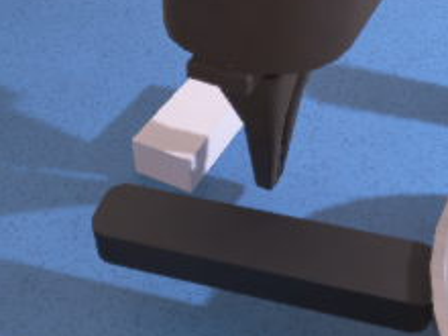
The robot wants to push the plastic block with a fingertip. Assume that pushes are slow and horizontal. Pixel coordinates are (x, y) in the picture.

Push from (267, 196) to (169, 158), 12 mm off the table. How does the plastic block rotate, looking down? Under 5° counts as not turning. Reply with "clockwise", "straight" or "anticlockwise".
clockwise

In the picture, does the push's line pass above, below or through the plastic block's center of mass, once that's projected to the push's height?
Below it

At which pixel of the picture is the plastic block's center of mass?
(197, 123)

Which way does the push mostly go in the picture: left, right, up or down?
left
